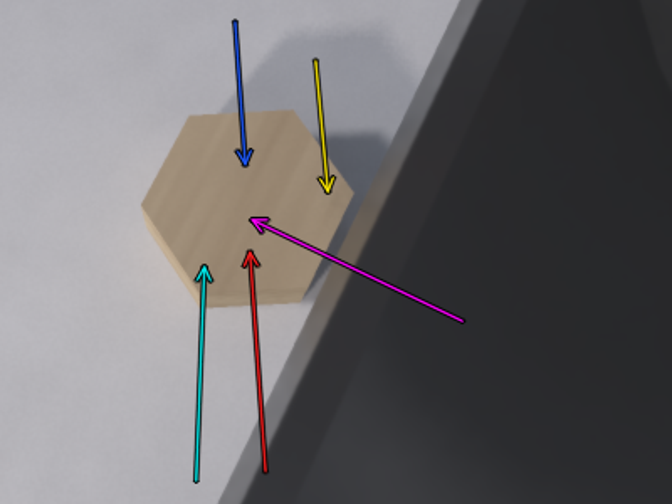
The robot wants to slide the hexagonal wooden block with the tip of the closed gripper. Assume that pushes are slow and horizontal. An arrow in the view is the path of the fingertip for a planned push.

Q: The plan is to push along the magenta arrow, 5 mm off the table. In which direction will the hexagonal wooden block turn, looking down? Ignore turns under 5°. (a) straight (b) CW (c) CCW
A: a
